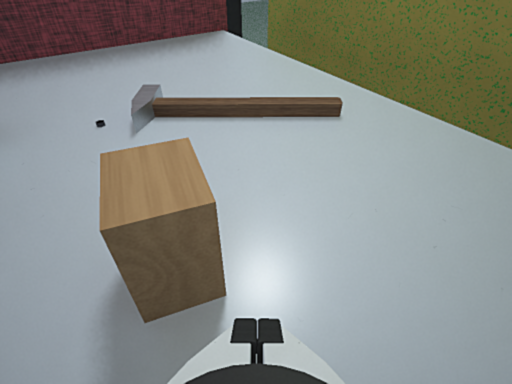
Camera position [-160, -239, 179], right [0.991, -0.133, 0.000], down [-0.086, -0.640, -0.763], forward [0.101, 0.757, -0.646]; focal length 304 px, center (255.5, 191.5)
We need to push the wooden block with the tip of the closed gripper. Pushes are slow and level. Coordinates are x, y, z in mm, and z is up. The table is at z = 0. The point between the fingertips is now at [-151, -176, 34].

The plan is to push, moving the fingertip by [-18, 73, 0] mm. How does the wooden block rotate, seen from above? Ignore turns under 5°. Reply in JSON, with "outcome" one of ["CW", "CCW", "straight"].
{"outcome": "CCW"}

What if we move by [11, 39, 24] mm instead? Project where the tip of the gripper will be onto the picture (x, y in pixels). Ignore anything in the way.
[268, 238]

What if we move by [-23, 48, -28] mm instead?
[210, 287]

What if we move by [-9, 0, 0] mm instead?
[237, 342]

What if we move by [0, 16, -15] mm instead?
[252, 321]

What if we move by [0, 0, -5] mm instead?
[257, 343]
